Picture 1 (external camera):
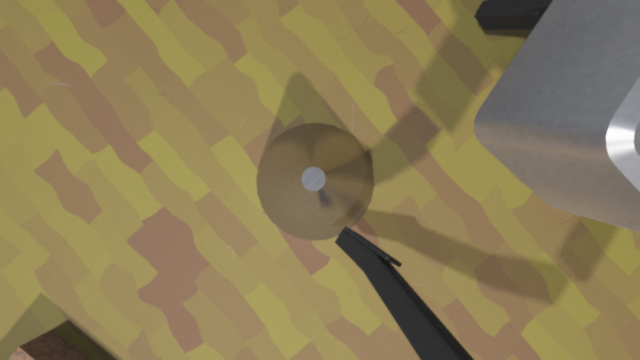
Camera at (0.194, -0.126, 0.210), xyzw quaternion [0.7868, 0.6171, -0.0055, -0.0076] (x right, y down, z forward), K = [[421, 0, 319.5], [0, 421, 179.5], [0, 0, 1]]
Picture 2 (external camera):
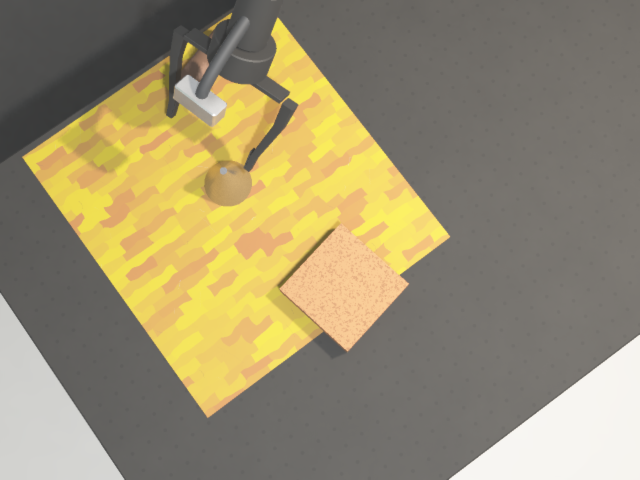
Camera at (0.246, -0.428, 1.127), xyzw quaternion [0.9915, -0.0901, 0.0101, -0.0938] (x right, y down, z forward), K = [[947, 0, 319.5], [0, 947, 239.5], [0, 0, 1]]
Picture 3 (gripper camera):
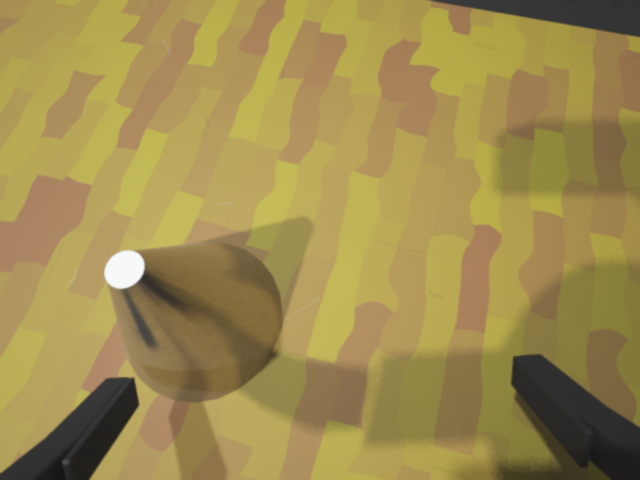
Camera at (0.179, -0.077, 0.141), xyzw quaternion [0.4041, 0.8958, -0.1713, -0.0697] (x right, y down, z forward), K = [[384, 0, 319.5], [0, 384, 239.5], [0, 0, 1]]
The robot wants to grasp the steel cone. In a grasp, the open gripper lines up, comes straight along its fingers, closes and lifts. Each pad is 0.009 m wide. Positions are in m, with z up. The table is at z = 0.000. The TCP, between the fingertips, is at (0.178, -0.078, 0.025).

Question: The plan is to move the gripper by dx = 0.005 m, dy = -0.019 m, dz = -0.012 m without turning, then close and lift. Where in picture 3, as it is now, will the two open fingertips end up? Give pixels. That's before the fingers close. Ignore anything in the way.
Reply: (105, 361) and (435, 343)

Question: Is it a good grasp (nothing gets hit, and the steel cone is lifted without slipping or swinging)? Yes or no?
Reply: No
